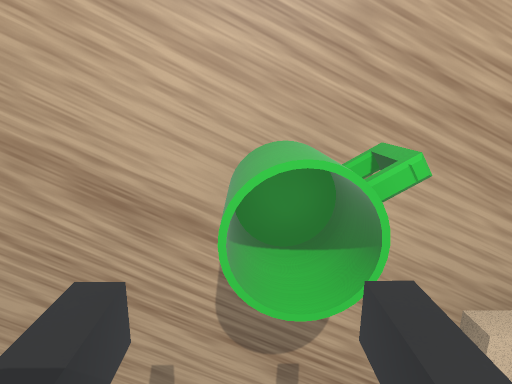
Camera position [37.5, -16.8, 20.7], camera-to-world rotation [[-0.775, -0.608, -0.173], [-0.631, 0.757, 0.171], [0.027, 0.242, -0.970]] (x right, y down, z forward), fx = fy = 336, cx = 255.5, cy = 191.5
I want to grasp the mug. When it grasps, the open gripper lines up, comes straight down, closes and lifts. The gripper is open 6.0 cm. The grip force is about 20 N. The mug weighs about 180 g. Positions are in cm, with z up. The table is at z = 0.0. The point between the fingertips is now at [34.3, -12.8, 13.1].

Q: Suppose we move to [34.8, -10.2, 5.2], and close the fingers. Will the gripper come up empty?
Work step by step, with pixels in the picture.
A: Open fingertips: [143, 249] and [265, 249]
Their height above the table: 5.2 cm
Way in: clear.
The fingers overlap it by 2.7 cm from their tips.
Width at the pads: 0.6 cm
Once gripped, the pads press on it about 10° from head-on.
Weight: about 180 g
Center of mass: [300, 207], 4.0 cm horizontally from the middle of where it's gripped
The pads can hold that.
Answer: No
